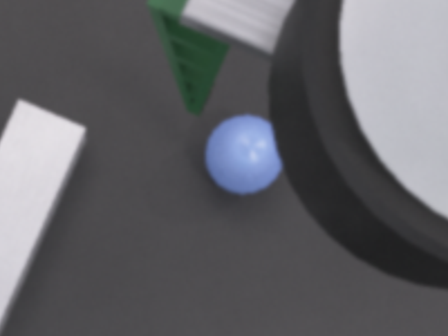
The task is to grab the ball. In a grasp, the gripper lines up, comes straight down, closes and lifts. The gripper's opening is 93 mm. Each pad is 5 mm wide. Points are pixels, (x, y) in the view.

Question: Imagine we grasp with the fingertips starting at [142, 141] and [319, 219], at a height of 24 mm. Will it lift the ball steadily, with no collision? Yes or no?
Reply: No
